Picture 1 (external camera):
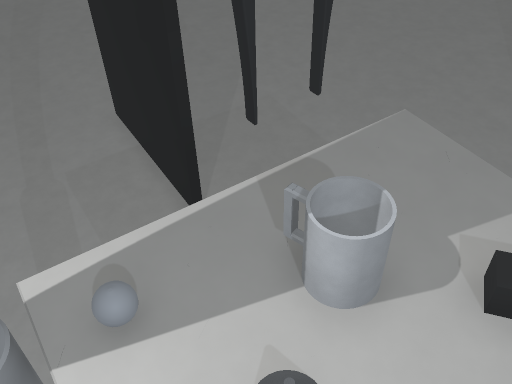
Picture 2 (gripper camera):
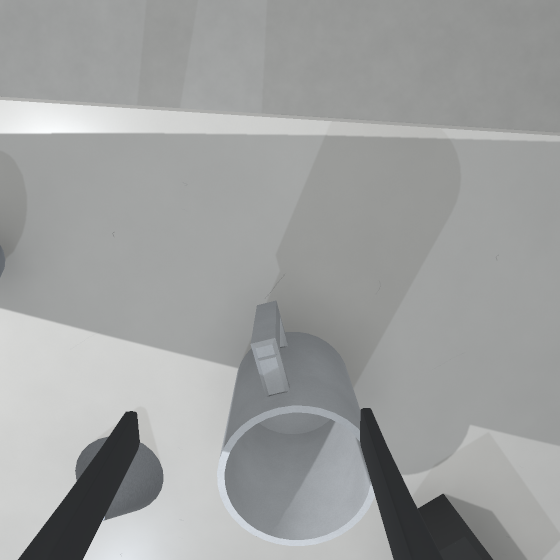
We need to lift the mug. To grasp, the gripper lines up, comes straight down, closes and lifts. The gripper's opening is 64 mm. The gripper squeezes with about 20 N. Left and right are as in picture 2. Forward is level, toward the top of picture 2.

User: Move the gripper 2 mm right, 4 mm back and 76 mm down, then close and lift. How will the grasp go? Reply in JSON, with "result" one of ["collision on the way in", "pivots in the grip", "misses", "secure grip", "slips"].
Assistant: {"result": "misses"}

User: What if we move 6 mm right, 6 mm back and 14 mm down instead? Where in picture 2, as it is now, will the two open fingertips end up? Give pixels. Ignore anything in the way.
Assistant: [171, 420] and [370, 417]

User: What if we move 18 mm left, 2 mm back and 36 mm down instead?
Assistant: [117, 379] and [293, 377]

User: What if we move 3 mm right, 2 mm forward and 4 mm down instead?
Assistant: [150, 413] and [367, 410]

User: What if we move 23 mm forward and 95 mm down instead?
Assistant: [193, 275] and [328, 273]
